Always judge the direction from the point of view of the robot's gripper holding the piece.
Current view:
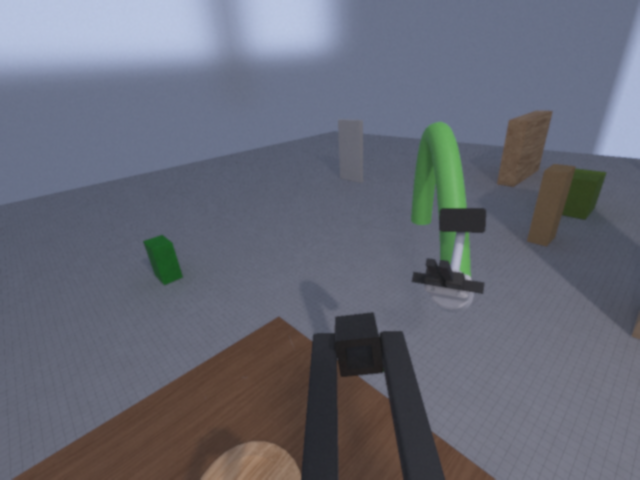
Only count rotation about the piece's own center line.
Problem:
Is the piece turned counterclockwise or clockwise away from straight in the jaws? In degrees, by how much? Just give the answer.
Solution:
Counterclockwise, 5°
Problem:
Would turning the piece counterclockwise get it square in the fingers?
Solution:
No
